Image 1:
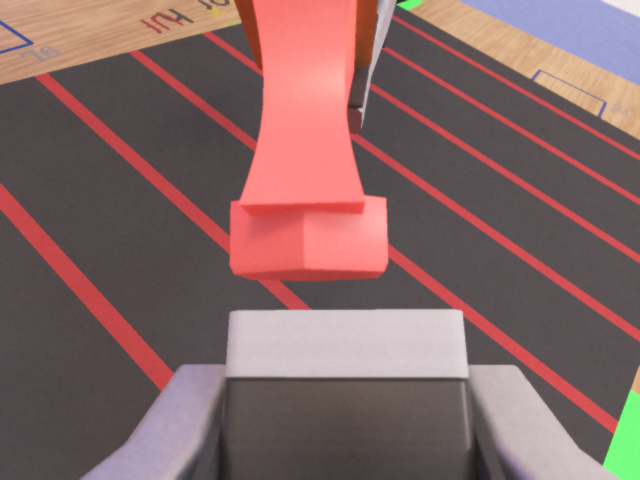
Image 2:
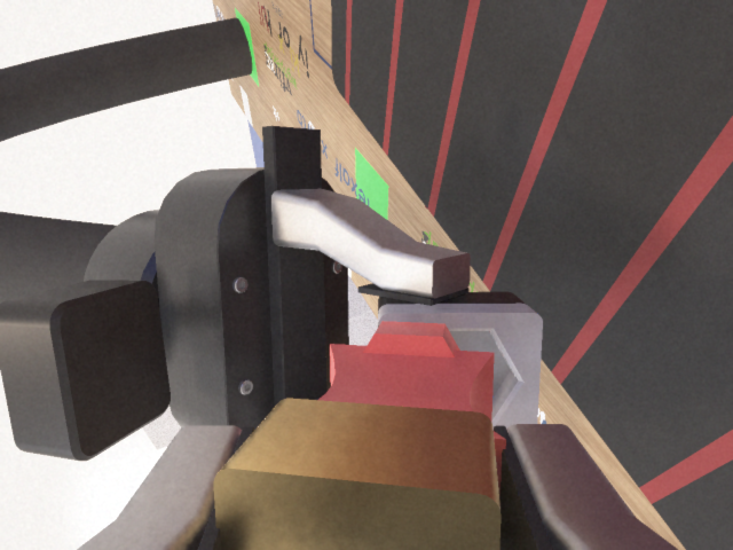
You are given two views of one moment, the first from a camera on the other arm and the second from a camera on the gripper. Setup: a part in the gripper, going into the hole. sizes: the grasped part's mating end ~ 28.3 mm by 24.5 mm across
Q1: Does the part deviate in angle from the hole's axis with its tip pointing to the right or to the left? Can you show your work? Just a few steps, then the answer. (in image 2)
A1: Tip at [413, 372]
50 mm back along its center line: [375, 498]
If it were straight, that would be at [440, 504]
The difference has a component of 59.9 px to the left
At about 7.18 px/mm, that's 59.9 / 7.18 = 8.3 mm
Its rear end leans asin(8.3 / 50) = 10° that way, so its tip points to the right
Final answer: right
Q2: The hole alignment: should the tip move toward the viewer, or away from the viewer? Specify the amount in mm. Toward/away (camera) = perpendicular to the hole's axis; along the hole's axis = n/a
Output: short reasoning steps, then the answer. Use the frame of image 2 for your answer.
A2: Image 2: tip at [413, 372], hole at [459, 382]
Image 1: tip at [311, 276], hole at [344, 329]
Let g be the gap along the axis, d the offset away from image 2's camera, and s the offset to the right in image 2
s ≈ -9.6 mm
In image 2 it looks -5.8 mm out along the axis: 0.4 g + 0.91 d + 0.08 s = -5.8
In image 1 it looks 8.9 mm out along the axis: 0.99 g - 0.04 d - 0.14 s = 8.9
Solving: g = 7.3 mm, d = -8.7 mm
Final answer: away, 8.7 mm
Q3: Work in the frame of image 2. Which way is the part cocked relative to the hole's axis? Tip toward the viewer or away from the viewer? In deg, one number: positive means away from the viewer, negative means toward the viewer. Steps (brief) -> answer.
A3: Tip at [413, 372]
50 mm back along its center line: [375, 498]
If it were straight, that would be at [440, 504]
The difference has a component of 19.5 px toward the viewer
At about 6.59 px/mm, that's 19.5 / 6.59 = 3.0 mm
Its rear end leans asin(3.0 / 50) = 3° that way, so its tip points away from the viewer
Final answer: +3
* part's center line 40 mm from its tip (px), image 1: [309, 56]
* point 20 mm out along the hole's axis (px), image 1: [343, 229]
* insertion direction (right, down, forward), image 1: [0.00, 0.94, -0.33]
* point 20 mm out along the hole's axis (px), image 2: [474, 419]
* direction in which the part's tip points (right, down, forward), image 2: [0.19, -0.17, 0.97]
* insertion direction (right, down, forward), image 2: [0.01, -0.18, 0.98]
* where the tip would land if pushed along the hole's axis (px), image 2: [411, 361]
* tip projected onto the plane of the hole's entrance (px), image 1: [311, 319]
